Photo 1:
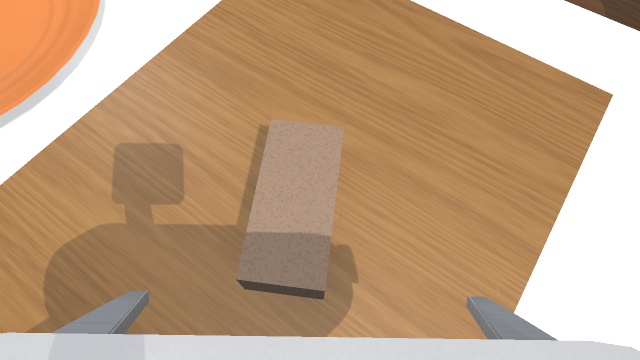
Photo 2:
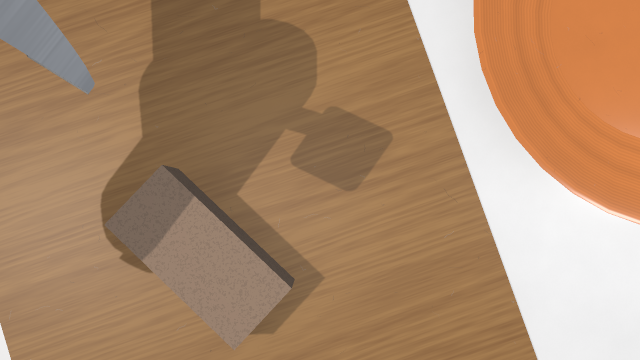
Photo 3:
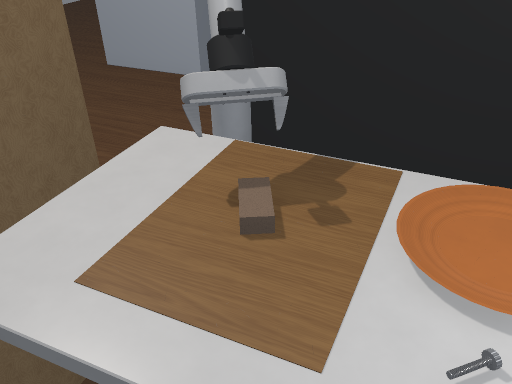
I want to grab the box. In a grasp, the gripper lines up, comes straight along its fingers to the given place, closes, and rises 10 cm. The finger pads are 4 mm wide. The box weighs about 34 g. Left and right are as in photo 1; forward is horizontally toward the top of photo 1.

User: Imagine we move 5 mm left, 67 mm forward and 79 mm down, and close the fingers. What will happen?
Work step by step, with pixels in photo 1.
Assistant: Open fingertips: [212, 203] and [392, 205]
Their height above the table: 16 mm
Way in: clear.
The fingers overlap it by 18 mm from their tips.
Width at the pads: 47 mm
Once gripped, the pads press on it about 5° from head-on.
Weight: about 34 g
Center of mass: [296, 205]
The pads can hold that.
Answer: It's held firmly, and lifts cleanly.
